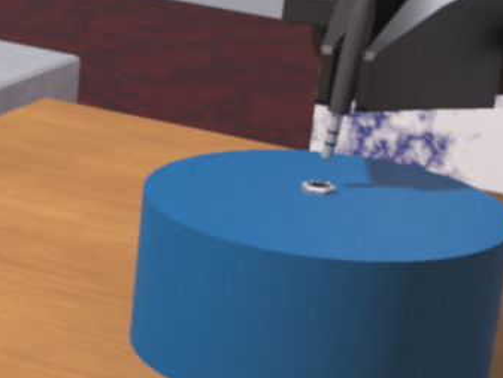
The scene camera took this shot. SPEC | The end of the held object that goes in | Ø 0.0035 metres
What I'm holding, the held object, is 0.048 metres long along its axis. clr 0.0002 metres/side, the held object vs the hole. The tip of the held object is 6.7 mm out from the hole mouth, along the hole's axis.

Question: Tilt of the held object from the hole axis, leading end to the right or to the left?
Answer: Left

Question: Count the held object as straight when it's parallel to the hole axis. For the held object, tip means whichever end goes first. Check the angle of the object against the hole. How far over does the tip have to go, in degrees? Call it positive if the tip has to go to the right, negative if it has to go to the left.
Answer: +7°

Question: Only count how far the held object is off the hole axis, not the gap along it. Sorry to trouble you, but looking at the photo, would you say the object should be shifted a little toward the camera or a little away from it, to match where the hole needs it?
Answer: toward
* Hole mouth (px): (318, 184)
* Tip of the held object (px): (326, 158)
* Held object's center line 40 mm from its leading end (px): (361, 21)
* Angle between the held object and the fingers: 91 deg
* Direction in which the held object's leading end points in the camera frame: [-0.17, 0.87, 0.46]
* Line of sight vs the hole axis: 74 deg
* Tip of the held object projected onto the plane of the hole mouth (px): (323, 181)
